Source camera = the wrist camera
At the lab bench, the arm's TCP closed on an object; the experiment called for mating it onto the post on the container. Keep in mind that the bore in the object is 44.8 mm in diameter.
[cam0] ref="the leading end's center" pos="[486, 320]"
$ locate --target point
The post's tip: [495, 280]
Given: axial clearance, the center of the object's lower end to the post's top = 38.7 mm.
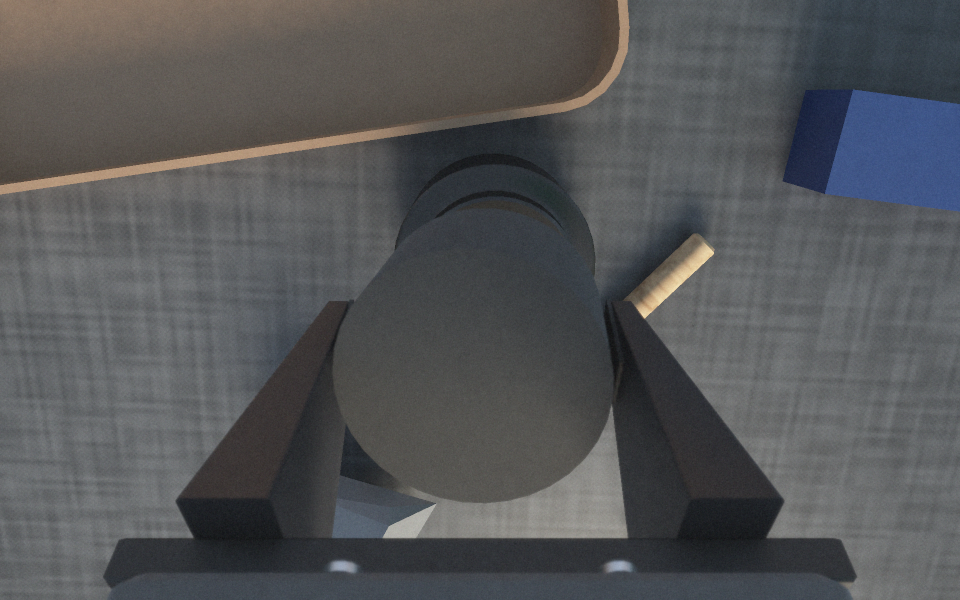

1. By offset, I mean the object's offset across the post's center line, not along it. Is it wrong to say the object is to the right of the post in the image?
Yes

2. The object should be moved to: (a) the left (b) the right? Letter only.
b

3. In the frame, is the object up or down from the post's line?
It's up from the line in the frame.

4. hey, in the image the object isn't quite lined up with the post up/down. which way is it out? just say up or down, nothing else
up

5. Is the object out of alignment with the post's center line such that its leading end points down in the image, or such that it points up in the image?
up

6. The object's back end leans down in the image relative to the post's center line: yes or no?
yes

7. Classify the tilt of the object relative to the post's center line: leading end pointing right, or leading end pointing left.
right

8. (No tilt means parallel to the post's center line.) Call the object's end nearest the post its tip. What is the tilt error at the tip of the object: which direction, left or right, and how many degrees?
Right, 6°

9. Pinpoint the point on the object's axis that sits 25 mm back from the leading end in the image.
[473, 373]

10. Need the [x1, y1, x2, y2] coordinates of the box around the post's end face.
[415, 200, 575, 354]

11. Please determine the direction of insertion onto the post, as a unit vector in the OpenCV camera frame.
[0.00, -0.29, 0.96]

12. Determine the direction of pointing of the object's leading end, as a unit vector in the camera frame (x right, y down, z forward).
[0.10, -0.34, 0.93]

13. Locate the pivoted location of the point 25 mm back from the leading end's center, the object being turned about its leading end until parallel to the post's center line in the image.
[487, 365]

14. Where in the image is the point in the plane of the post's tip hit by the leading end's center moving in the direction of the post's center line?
[485, 273]
